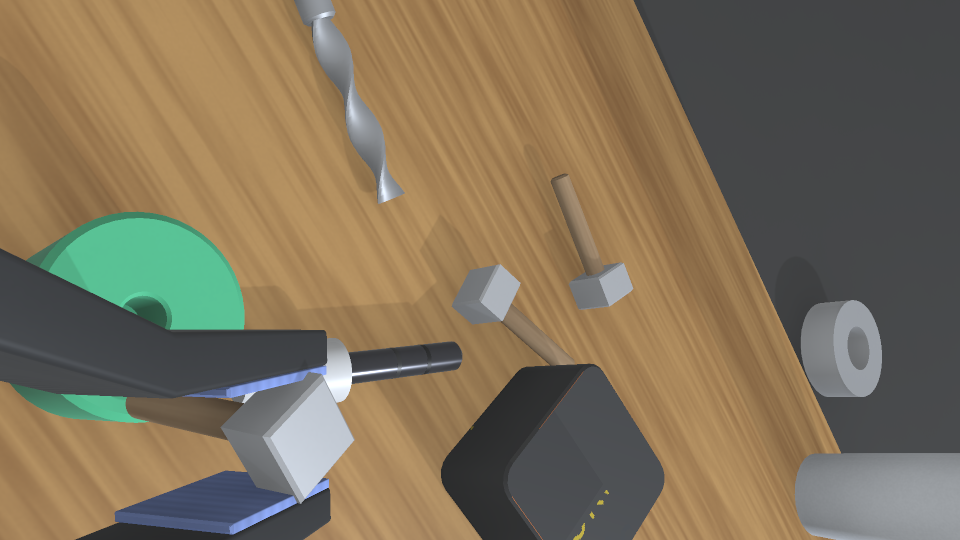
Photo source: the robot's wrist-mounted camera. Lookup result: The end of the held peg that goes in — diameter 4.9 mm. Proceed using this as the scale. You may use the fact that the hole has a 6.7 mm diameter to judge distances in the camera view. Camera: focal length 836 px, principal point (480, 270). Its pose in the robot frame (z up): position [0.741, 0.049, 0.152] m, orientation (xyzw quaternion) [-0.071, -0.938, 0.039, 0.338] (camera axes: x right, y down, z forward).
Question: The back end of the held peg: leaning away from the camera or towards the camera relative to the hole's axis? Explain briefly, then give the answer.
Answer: Tip at (139, 400)
30 mm back along its center line: (287, 432)
If it were straight, that would be at (223, 400)
The difference has a component of 66.2 px away from the camera
At about 8.2 px/mm, that's 66.2 / 8.2 = 8.1 mm
Its back end leans asin(8.1 / 30) = 16° that way, so its tip points towards the camera
Answer: Away
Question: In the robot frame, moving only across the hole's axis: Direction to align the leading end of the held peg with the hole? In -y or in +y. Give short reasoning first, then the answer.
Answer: Move down in the image ≈ -11.6 mm, along [0.05, 1.00, 0.00]
Move away from the camera ≈ 2.6 mm, along [-1.00, 0.05, 0.00]
y: -11.6 × 1.0 + 2.6 × 0.05 = -11.5 mm
Answer: -y
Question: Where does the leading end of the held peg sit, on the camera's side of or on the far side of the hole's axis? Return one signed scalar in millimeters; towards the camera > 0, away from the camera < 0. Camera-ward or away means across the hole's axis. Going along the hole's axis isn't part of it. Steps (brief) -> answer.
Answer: Tip at (139, 400), hole at (144, 318)
Gap along the axis ≈ 2.2 mm
Pushed straight in, it lands at (134, 400)
Its miss has a component of 18.4 px towards the camera
Scale that way ≈ 7.2 px/mm
Offset = 18.4 / 7.2 = 2.6 mm
Answer: +2.6
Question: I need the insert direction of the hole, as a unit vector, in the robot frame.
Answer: [0.00, 0.00, -1.00]
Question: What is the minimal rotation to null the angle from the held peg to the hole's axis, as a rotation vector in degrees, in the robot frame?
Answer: [11, 15, 0]
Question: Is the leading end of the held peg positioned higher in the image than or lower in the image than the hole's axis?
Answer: Lower
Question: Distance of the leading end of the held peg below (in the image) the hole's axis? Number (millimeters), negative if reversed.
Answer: +11.6
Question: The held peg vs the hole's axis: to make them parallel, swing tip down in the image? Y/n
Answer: Yes
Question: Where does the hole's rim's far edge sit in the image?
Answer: (168, 316)
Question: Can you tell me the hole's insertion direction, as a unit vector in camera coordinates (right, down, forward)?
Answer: [-0.63, 0.12, 0.77]
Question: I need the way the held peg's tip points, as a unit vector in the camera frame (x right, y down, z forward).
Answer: [-0.82, -0.04, 0.57]
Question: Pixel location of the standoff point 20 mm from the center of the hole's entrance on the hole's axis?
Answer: (195, 306)
